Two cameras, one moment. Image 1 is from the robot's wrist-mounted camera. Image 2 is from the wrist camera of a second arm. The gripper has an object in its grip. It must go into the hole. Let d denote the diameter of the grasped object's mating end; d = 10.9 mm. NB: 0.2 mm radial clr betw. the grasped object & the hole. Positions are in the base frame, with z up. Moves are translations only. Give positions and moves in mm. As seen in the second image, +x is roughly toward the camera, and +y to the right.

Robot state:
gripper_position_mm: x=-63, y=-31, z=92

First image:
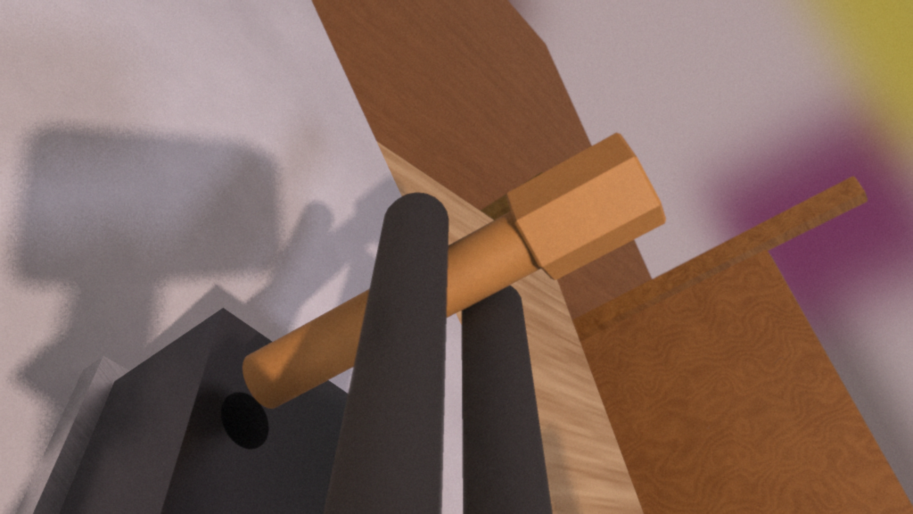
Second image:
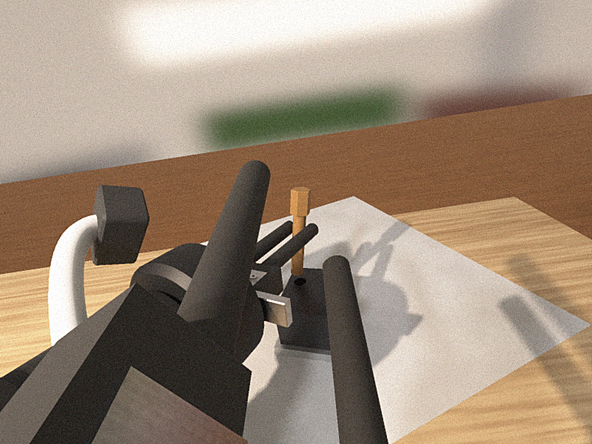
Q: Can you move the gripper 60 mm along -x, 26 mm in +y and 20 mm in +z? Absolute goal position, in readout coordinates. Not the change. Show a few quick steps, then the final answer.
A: Now at x=-63, y=-31, z=92
Move by x=-60, y=26, z=20
x: -63 - 60 = -123
y: -31 + 26 = -5
z: 92 + 20 = 112
=> x=-123, y=-5, z=112
